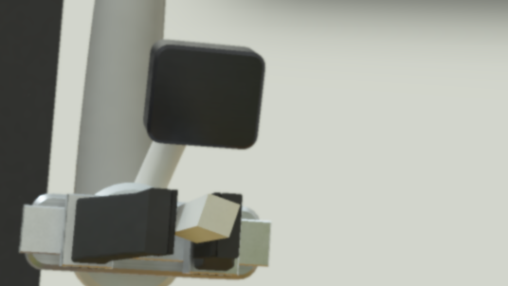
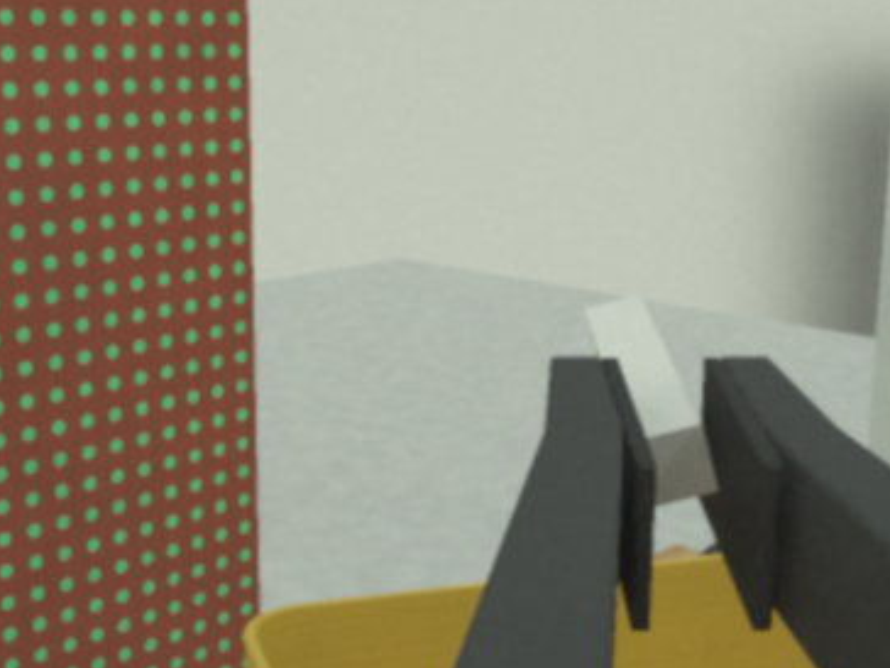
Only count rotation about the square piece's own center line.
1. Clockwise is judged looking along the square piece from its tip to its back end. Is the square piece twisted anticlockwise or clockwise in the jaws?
Clockwise
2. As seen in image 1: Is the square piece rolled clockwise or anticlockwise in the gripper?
Clockwise
